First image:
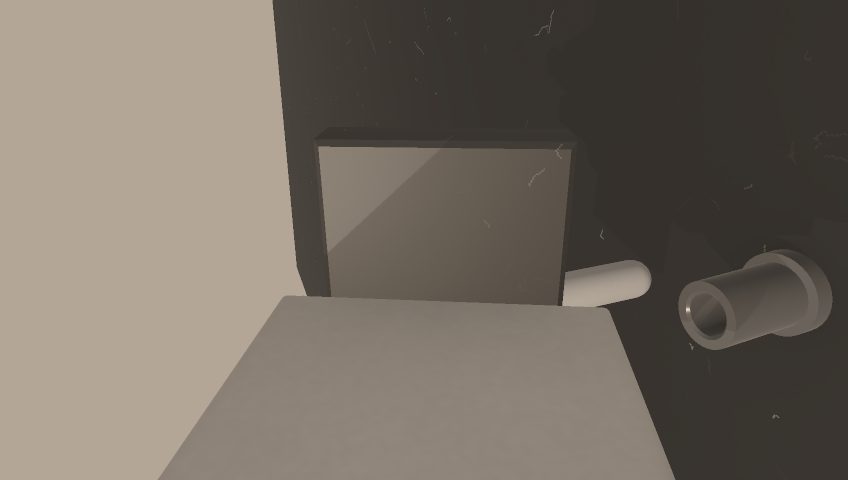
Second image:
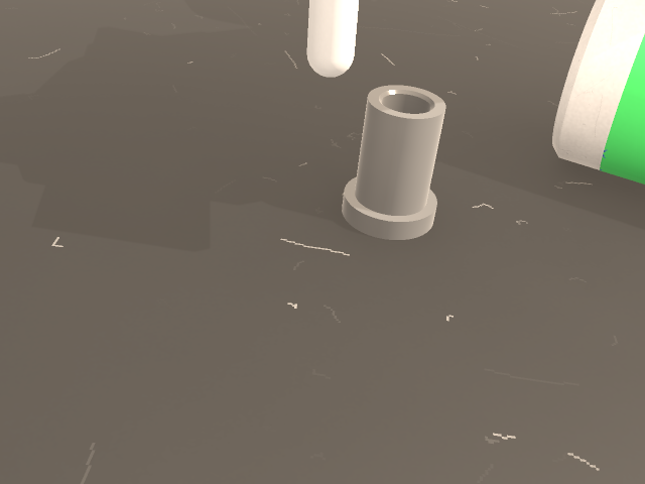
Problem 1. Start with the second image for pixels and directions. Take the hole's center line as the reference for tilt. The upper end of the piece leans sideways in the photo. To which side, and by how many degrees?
Left, 2°

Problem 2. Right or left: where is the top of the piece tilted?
left

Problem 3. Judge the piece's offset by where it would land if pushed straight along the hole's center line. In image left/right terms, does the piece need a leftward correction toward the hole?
No
